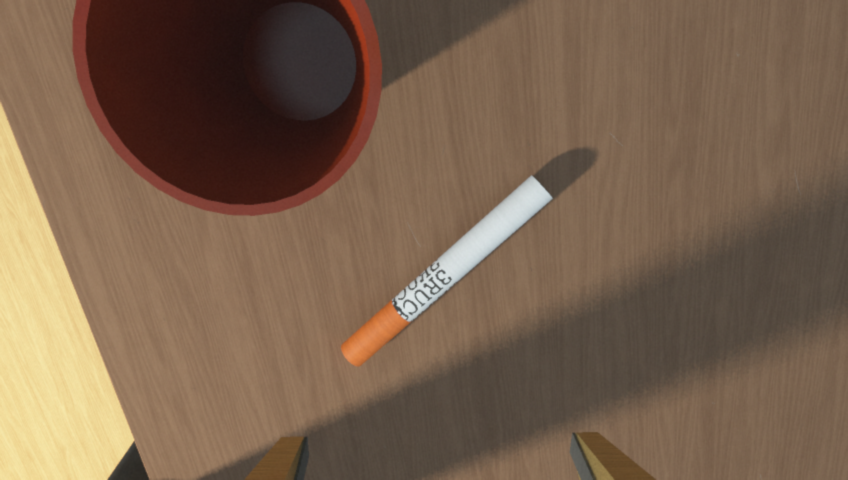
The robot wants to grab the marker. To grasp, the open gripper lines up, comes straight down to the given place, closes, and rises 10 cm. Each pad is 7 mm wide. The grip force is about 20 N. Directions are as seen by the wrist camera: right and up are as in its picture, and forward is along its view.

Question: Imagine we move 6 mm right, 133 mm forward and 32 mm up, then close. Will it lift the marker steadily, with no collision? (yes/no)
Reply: no
